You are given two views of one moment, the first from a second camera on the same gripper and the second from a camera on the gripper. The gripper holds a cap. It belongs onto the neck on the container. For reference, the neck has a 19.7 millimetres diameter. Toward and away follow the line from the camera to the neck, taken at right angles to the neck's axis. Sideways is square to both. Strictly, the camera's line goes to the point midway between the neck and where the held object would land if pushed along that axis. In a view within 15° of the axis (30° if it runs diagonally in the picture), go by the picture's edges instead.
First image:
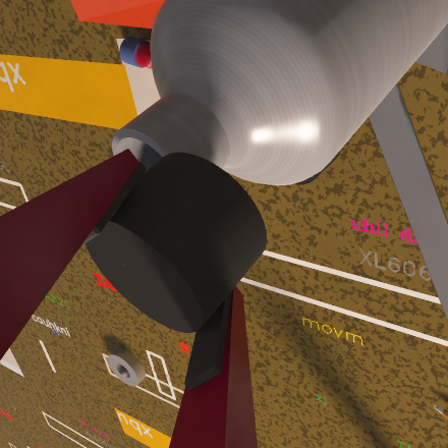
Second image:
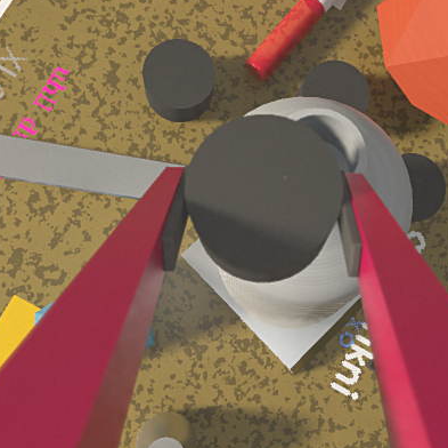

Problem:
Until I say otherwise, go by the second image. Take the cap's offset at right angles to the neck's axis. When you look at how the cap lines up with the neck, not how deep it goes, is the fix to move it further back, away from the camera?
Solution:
Yes
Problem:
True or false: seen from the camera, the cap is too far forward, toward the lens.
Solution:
True
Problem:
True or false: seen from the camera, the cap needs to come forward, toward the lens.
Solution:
False
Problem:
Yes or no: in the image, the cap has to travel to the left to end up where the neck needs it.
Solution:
No
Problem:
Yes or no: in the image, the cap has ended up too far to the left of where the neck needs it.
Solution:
Yes
